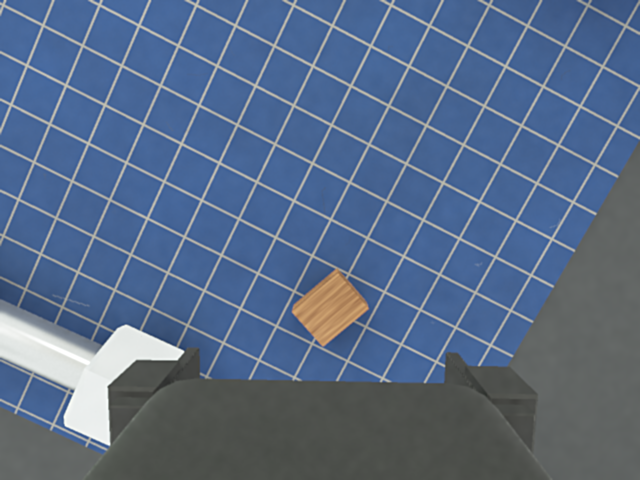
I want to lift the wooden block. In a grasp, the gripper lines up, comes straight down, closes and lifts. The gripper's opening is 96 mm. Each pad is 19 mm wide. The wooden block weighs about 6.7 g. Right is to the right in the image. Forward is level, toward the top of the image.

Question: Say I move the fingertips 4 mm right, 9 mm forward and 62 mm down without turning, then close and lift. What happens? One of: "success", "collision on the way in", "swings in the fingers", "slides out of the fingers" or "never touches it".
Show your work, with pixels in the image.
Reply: Open fingertips: [239, 306] and [420, 309]
Their height above the table: 7 mm
Way in: clear.
The fingers overlap it by 7 mm from their tips.
Width at the pads: 39 mm
Once gripped, the pads press on it head-on.
Weight: about 6.7 g
Center of mass: [330, 306], 0 mm horizontally from the middle of where it's gripped
The pads can hold that.
Answer: success

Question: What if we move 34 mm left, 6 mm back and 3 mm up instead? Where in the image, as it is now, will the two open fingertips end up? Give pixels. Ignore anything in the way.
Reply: [111, 388] and [357, 393]

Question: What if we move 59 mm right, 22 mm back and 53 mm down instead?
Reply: [343, 368] and [529, 372]
